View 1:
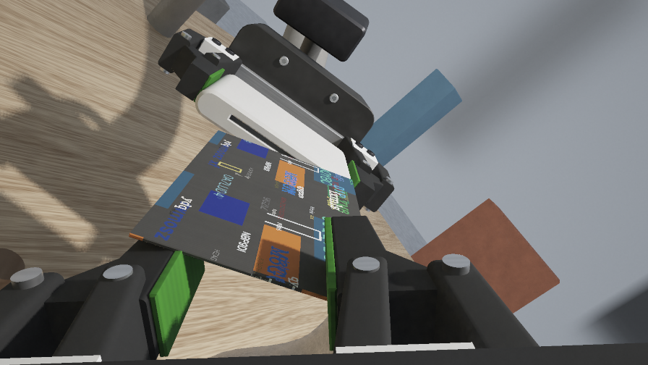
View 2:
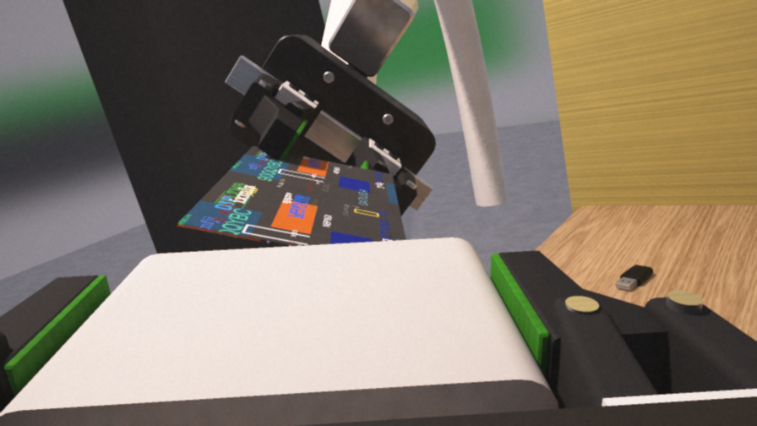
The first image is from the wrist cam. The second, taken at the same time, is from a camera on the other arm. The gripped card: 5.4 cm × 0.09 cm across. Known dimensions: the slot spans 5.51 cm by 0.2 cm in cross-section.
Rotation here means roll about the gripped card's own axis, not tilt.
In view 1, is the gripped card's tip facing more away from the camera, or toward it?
away
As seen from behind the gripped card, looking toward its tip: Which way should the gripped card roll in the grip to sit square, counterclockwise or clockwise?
counterclockwise
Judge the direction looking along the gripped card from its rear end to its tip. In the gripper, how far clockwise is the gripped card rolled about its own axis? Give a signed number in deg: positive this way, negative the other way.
23
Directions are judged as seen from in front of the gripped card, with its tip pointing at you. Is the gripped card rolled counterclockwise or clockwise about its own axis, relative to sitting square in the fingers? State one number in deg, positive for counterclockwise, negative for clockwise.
23
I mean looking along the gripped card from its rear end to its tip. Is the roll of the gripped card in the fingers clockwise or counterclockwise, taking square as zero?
clockwise
